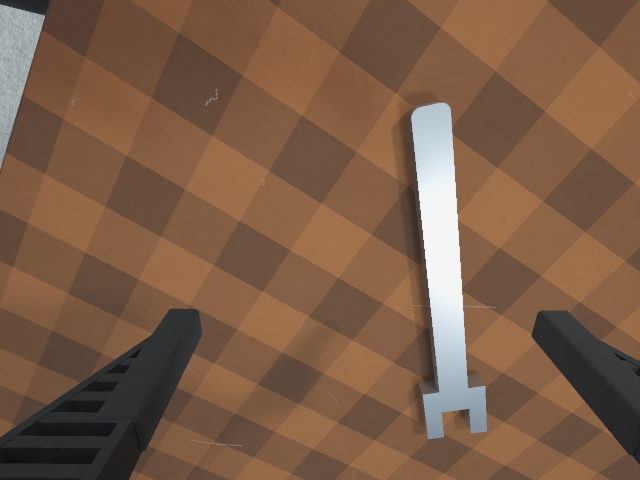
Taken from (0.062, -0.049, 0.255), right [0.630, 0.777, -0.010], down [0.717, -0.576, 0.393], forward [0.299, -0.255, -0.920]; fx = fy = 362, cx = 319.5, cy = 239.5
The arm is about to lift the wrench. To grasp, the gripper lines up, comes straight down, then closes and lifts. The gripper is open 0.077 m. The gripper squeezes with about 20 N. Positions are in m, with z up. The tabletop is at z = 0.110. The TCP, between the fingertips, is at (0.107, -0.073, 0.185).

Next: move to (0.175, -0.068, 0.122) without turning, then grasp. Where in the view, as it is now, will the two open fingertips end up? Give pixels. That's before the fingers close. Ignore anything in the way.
(363, 329) and (537, 330)

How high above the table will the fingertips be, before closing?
0.012 m

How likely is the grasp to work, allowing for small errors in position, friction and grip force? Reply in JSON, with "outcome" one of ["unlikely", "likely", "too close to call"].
{"outcome": "unlikely"}

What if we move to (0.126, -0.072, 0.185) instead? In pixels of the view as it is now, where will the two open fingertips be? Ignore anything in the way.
(259, 367) and (572, 369)

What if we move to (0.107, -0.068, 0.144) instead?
(250, 239) and (483, 240)

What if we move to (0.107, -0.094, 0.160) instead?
(180, 308) and (428, 309)

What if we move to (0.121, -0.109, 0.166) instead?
(172, 375) and (415, 376)

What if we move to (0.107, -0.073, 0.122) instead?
(251, 226) and (448, 226)

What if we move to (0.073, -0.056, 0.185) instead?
(132, 158) and (534, 158)

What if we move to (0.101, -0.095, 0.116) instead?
(205, 239) and (389, 239)

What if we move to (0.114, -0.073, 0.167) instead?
(236, 299) and (510, 300)
